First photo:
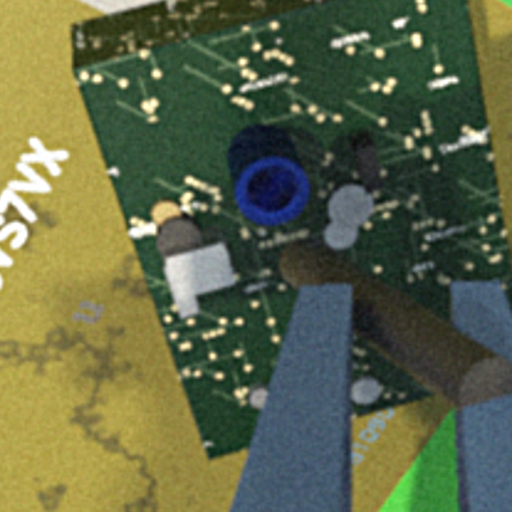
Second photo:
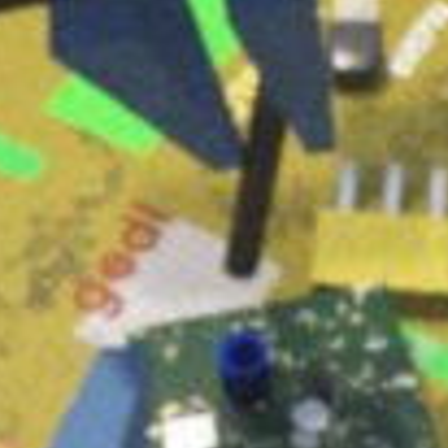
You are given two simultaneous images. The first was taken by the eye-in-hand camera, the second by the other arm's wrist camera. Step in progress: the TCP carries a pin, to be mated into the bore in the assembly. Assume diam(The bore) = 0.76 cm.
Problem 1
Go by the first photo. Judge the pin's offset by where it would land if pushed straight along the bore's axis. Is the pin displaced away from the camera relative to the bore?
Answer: No

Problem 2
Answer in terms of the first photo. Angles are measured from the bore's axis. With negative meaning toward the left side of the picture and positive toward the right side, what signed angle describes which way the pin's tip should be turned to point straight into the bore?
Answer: +14°

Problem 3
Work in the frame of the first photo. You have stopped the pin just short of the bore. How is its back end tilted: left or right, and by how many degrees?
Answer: Right, 14°

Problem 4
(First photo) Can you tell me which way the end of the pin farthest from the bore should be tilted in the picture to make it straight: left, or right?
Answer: Left

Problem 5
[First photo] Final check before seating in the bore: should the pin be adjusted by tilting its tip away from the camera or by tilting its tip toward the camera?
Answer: It should be adjusted by tilting its tip 10° toward the camera.

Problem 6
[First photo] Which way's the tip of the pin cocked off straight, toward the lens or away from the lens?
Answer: Away

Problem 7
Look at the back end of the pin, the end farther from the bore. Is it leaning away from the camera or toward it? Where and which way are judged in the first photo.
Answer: Toward it

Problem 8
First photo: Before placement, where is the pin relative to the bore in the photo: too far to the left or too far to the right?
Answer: It's too far to the right.
